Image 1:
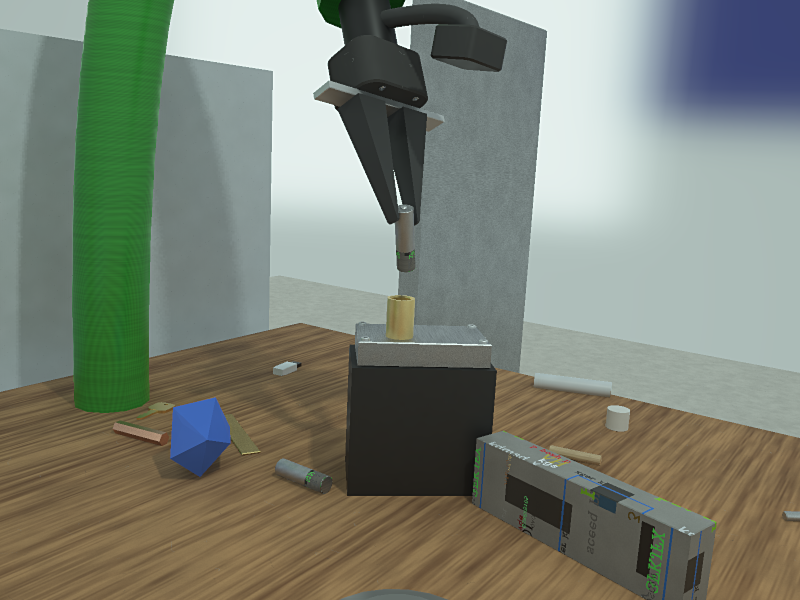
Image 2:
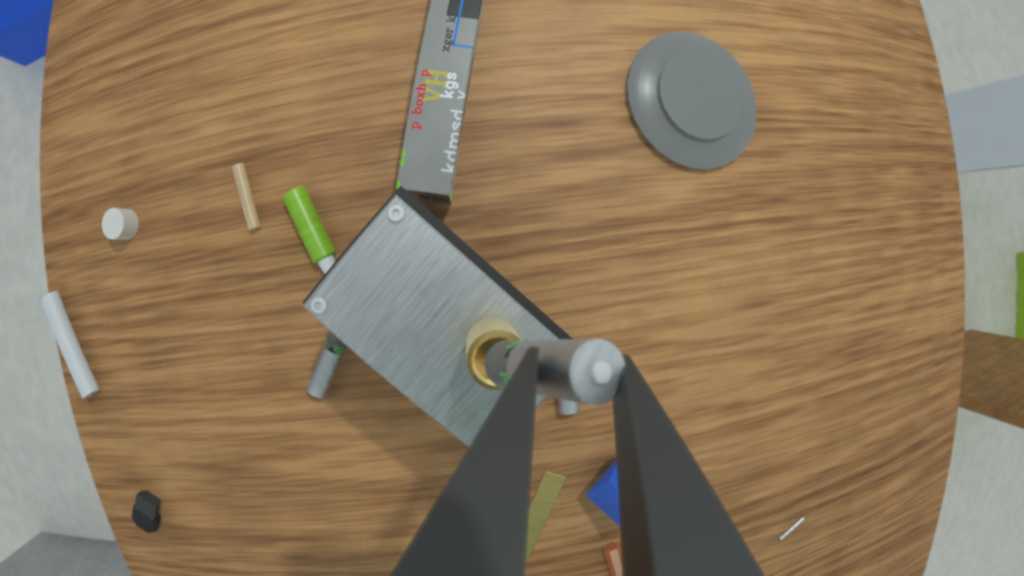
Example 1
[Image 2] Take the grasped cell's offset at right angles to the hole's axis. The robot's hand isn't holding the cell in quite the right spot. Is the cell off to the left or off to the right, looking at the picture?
It's off to the right.

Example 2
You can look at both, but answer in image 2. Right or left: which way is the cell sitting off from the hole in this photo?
right

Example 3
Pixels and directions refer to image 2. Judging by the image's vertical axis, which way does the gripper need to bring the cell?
Down

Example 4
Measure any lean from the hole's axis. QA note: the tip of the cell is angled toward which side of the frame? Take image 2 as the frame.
Left

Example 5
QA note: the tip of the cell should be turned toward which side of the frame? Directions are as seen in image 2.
Right

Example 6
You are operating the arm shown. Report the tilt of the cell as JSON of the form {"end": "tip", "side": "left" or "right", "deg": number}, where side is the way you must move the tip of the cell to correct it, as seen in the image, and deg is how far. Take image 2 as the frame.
{"end": "tip", "side": "right", "deg": 18.1}

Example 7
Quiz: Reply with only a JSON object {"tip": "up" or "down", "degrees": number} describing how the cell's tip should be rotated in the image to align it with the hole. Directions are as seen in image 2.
{"tip": "up", "degrees": 9.9}

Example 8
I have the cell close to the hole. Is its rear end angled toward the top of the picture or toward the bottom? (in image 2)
Top
